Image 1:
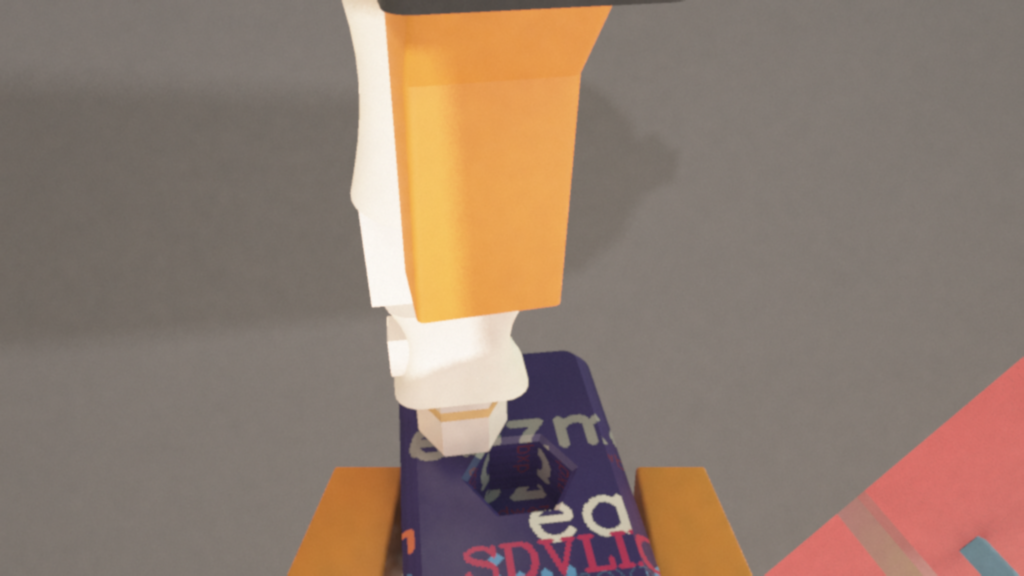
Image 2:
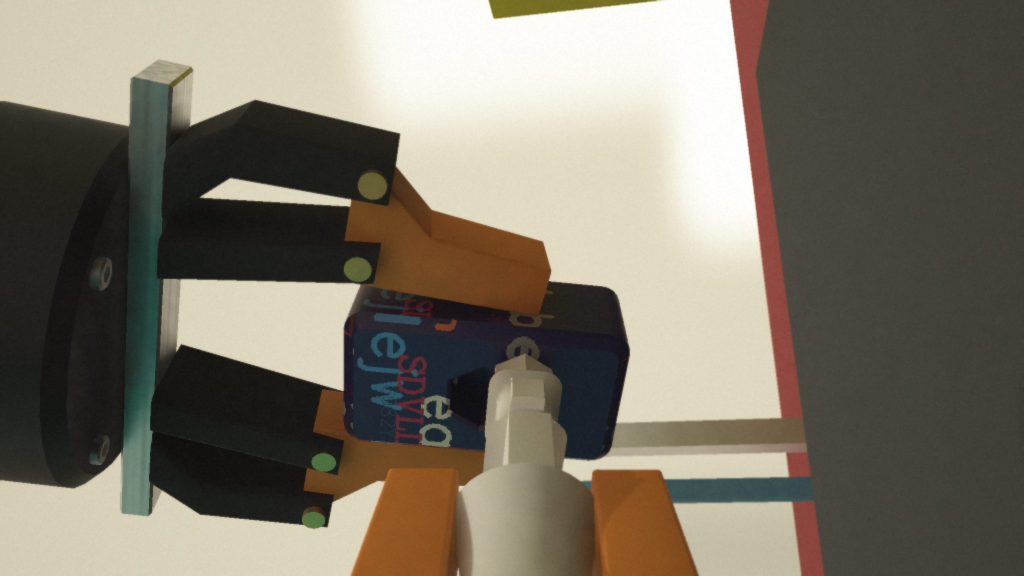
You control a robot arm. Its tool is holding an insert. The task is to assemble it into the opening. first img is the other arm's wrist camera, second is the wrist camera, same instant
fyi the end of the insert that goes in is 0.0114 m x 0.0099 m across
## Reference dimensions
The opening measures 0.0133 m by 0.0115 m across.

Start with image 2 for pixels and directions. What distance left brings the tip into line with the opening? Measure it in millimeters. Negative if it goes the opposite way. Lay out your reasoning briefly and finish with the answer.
Tip at [522, 379], opening at [481, 399]
Gap along the axis ≈ 2.0 mm
Pushed straight in, it lands at [522, 373]
Its miss has a component of 39.5 px right
Scale that way ≈ 5.55 px/mm
Offset = 39.5 / 5.55 = 7.1 mm
So: +7.1
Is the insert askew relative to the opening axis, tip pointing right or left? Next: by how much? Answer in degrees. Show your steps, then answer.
Tip at [522, 379]
30 mm back along its center line: [524, 498]
If it were straight, that would be at [521, 500]
The difference has a component of 3.0 px right
At about 7.06 px/mm, that's 3.0 / 7.06 = 0.4 mm
Its back end leans asin(0.4 / 30) = 1° that way, so its tip points left
So: left, 1 degree
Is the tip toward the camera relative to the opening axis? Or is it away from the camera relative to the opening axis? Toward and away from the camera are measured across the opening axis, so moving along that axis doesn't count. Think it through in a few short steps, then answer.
Image 2: tip at [522, 379], opening at [481, 399]
Image 1: tip at [463, 428], opening at [520, 472]
Let g be the gap along the axis, d the offset away from image 2's camera, and s the offset to the right in image 2
s ≈ 7.1 mm
In image 2 it looks -4.1 mm out along the axis: 0.59 g + 0.81 d - 0.03 s = -4.1
In image 1 it looks -7.5 mm across the axis (right is positive): 0.98 d - 0.21 s = -7.5
Solving: g = 1.8 mm, d = -6.1 mm
So: toward
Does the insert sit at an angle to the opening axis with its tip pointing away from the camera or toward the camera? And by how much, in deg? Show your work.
If it were straight, the insert would be seen about 35° from end-on
It's seen about 34° from end-on
Its back end leans 35 - 34 = 1° toward the camera, so its tip points away from the camera
So: away, 1 degree
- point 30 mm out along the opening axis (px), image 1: [524, 270]
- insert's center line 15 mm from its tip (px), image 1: [458, 335]
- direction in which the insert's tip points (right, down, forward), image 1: [0.00, 0.84, 0.54]
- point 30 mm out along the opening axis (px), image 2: [470, 520]
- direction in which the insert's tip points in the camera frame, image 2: [-0.01, -0.45, 0.89]
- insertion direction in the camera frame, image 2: [0.01, -0.46, 0.89]
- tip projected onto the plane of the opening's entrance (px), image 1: [463, 438]
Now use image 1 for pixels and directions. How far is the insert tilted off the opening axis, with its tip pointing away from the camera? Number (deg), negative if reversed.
-1
